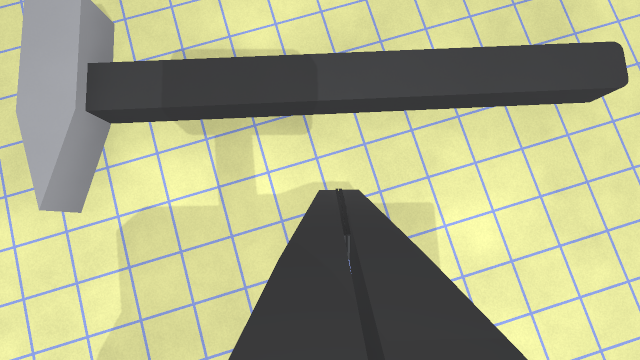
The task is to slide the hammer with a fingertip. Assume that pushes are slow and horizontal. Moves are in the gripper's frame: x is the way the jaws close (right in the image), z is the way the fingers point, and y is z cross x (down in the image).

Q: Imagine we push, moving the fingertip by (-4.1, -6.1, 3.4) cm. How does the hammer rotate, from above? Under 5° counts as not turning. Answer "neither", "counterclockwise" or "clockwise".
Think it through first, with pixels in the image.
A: The push goes from (338, 198) to (249, 55).
In the image, it goes mostly up.
The center of mass is at (111, 86).
The push's line passes right of the center of mass.
Pushing up, right of the center of mass, turns it counterclockwise.
Answer: counterclockwise
